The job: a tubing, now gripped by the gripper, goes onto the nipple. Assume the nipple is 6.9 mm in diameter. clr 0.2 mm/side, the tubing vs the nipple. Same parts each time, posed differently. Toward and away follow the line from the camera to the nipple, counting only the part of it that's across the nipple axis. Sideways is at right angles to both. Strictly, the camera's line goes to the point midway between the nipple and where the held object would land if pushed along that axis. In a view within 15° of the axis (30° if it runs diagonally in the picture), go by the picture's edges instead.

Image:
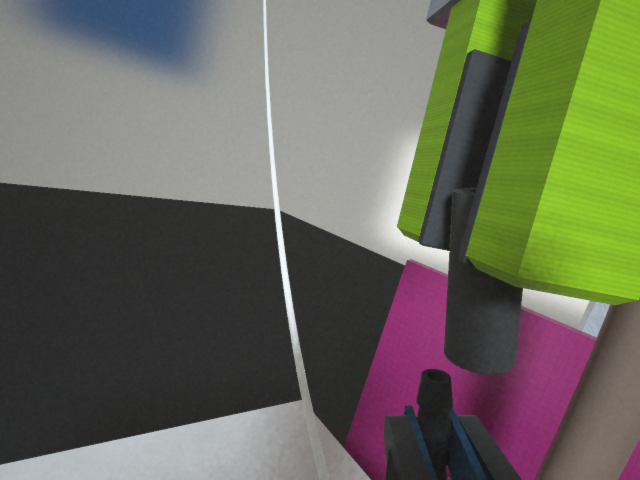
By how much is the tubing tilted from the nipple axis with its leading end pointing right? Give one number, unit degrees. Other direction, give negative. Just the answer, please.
0.3
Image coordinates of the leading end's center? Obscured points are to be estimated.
[478, 356]
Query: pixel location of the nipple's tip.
[436, 375]
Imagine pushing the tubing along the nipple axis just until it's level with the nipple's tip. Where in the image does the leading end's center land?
[477, 370]
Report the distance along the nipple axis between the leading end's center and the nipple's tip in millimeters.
3 mm

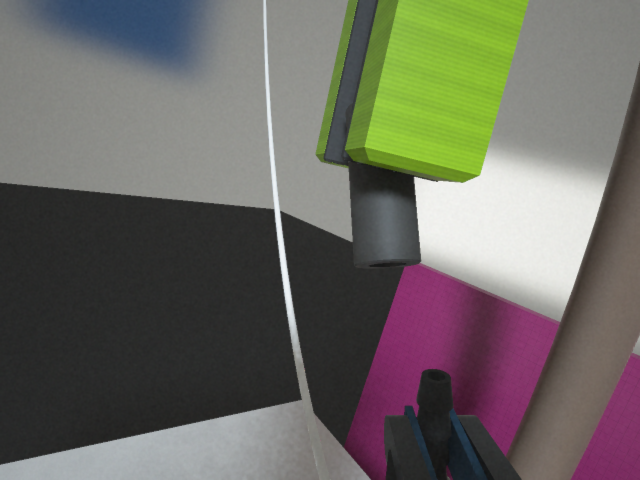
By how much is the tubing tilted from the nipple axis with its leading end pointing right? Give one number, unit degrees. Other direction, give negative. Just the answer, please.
7.1
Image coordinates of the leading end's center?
[387, 265]
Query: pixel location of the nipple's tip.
[436, 375]
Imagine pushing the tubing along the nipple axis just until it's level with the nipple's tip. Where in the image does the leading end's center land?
[384, 363]
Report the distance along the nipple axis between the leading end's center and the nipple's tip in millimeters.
21 mm

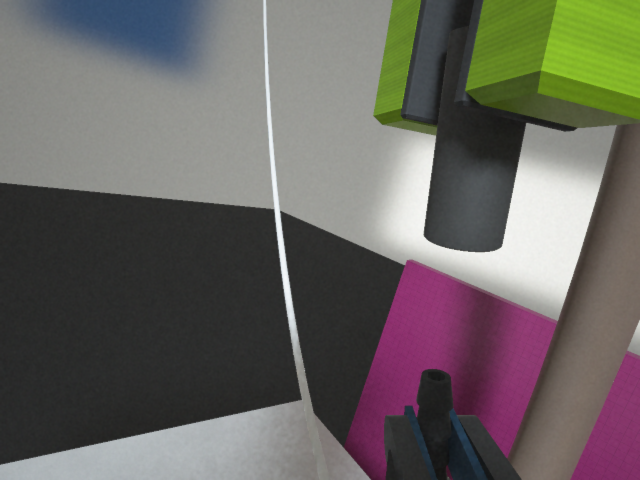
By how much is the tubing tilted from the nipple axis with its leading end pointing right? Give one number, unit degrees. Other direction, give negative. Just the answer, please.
-4.7
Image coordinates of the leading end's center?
[461, 240]
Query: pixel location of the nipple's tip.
[436, 375]
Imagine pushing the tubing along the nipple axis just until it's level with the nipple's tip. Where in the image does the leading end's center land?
[451, 383]
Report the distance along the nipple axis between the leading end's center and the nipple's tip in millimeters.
27 mm

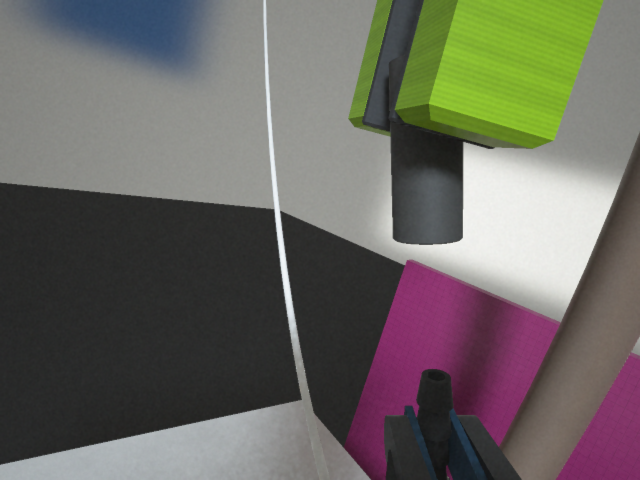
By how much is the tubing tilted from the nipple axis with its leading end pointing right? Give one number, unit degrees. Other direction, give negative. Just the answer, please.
3.3
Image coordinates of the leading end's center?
[427, 239]
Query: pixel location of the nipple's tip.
[436, 375]
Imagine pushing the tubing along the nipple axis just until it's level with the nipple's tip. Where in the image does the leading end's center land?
[420, 363]
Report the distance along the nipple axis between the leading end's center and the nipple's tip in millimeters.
26 mm

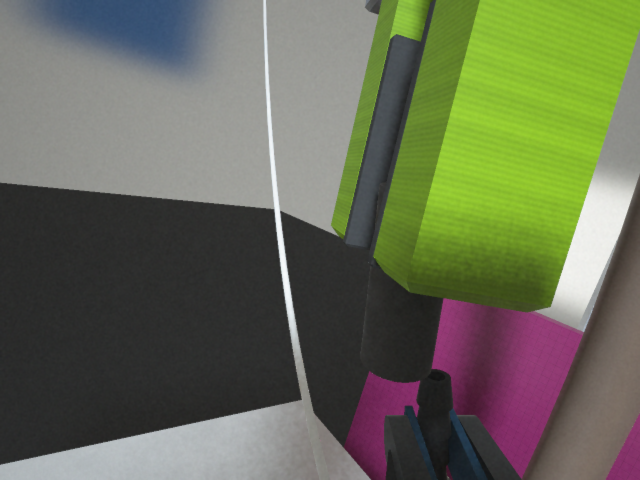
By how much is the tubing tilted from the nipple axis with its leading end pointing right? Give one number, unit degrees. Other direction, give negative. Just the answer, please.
-5.2
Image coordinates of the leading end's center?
[395, 362]
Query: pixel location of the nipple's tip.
[436, 375]
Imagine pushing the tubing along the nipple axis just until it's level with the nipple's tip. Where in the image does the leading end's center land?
[394, 382]
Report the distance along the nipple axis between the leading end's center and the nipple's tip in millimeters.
4 mm

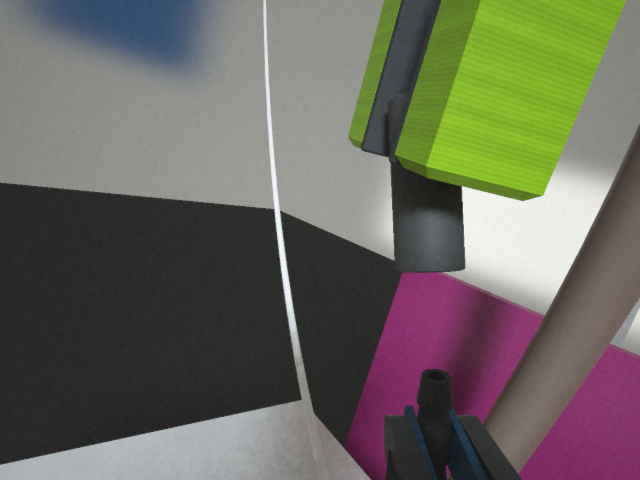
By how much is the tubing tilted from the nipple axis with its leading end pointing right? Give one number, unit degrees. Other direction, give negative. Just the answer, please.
5.5
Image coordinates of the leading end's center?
[429, 270]
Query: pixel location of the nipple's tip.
[436, 375]
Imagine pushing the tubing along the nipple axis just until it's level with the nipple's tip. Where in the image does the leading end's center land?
[424, 367]
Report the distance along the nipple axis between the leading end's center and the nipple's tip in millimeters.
20 mm

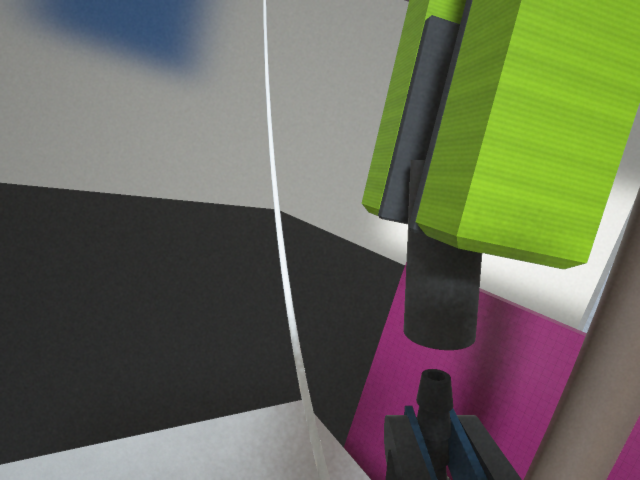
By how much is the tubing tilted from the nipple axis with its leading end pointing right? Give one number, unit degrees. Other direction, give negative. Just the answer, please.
0.0
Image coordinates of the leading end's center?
[438, 335]
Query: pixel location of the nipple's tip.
[436, 375]
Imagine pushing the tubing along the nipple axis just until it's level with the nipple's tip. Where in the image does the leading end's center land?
[436, 375]
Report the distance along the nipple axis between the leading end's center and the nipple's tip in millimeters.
8 mm

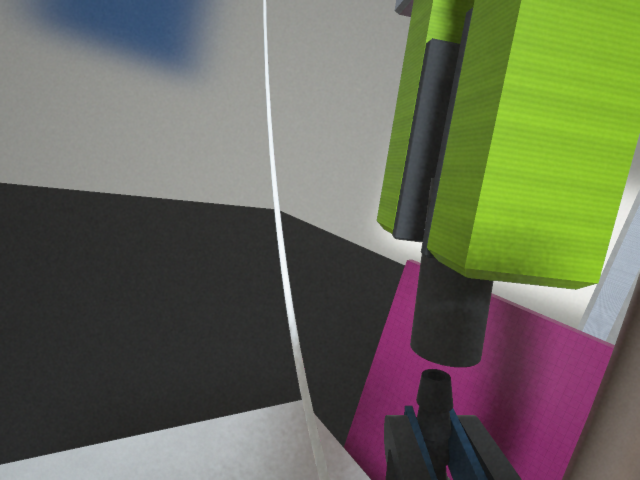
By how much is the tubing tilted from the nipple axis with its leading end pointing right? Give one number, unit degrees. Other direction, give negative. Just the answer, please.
-4.0
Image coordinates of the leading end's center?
[444, 351]
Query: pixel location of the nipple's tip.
[436, 375]
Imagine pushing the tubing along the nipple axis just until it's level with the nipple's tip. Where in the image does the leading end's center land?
[443, 375]
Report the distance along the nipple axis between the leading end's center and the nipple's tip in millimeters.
5 mm
